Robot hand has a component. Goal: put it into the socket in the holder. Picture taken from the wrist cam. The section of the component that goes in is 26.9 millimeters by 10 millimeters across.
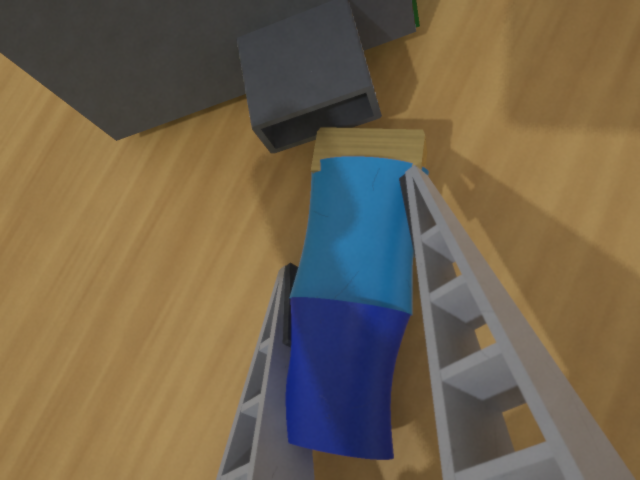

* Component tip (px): (373, 137)
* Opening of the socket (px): (318, 122)
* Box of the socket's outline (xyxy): [260, 92, 374, 149]
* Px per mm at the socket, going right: 3.9
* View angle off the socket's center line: 55.8°
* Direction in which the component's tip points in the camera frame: [0.16, -0.97, 0.21]
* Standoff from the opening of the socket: 6 mm
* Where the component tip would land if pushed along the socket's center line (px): (368, 118)
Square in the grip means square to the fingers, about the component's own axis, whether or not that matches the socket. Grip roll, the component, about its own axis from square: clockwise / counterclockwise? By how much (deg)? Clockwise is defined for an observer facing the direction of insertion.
Clockwise, 30.3°
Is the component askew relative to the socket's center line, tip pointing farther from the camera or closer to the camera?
Closer
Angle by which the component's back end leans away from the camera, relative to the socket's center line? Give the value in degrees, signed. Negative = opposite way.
+5.5
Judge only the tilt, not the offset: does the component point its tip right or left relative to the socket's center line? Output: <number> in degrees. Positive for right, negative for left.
+21.0
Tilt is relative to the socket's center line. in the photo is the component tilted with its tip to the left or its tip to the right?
right
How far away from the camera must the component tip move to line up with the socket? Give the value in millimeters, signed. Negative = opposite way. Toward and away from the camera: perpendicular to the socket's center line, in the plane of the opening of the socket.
-4
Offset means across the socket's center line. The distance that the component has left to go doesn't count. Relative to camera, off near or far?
Far
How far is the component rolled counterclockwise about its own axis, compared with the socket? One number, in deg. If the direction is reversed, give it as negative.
-1.1
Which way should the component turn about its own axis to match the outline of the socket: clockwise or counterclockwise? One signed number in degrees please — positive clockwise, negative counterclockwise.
-1.1
